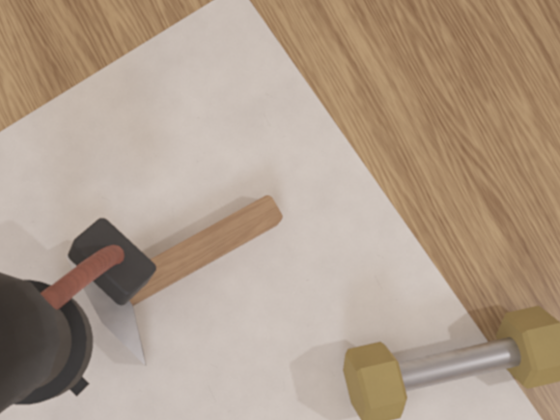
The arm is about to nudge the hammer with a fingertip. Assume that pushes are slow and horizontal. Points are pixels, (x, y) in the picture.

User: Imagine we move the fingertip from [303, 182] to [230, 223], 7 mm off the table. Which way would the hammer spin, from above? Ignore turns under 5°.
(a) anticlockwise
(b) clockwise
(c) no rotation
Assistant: c
